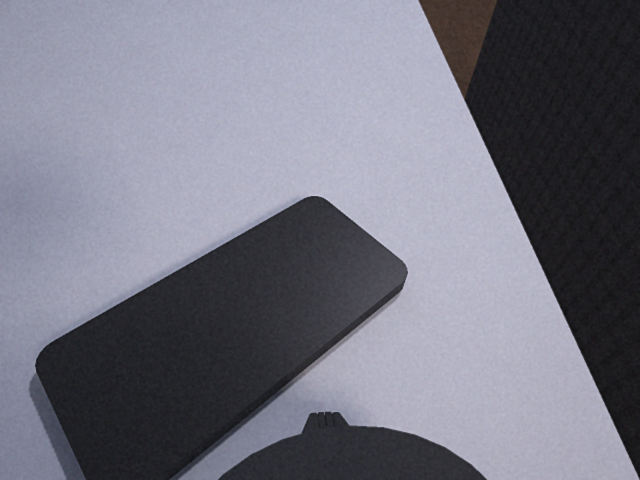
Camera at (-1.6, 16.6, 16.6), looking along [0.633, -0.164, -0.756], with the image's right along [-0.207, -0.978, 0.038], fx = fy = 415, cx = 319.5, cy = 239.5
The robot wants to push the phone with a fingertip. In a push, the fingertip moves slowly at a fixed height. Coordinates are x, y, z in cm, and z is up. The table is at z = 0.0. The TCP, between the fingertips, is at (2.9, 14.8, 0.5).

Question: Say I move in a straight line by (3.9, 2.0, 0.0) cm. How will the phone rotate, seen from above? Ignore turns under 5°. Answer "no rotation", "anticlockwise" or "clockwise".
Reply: no rotation

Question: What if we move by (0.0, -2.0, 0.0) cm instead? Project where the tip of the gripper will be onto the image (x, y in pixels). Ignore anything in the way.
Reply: (376, 415)
